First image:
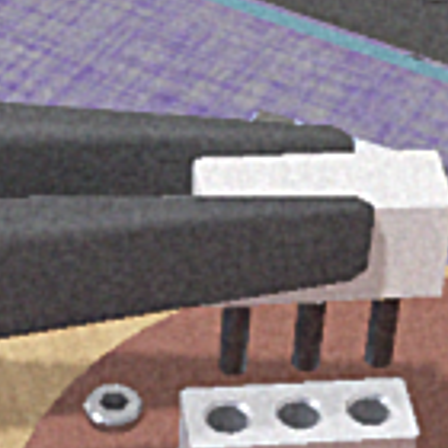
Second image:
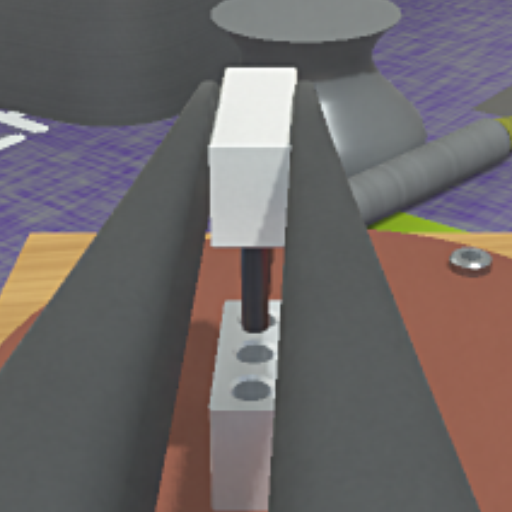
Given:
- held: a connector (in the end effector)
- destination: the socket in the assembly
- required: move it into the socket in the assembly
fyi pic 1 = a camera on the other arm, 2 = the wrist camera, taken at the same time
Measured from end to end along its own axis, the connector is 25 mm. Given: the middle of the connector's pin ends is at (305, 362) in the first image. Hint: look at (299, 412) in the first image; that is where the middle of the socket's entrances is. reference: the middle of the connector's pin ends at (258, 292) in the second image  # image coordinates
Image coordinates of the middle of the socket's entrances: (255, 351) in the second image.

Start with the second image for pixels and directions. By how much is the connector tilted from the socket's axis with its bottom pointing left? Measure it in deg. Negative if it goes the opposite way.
0.0

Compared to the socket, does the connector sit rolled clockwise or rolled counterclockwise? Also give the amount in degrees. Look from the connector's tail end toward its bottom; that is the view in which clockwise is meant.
0.0 deg

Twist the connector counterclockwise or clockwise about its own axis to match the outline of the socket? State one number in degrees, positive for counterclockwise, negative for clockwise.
0.0
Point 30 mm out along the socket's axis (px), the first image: (323, 198)
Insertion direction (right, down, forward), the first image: [-0.08, 0.71, 0.70]
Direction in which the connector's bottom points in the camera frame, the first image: [-0.07, 0.71, 0.70]
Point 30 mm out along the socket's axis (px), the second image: (251, 124)
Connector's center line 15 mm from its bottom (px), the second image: (257, 179)
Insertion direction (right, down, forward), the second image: [0.00, 0.97, 0.24]
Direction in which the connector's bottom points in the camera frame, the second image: [0.00, 0.97, 0.25]
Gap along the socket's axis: 8 mm
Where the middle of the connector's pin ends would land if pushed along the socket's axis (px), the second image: (259, 351)
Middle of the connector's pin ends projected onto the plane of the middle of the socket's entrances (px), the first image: (299, 416)

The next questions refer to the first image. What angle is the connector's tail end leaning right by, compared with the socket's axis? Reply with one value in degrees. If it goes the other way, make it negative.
-0.4

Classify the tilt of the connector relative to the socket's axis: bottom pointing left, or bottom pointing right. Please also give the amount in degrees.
0.4 deg right
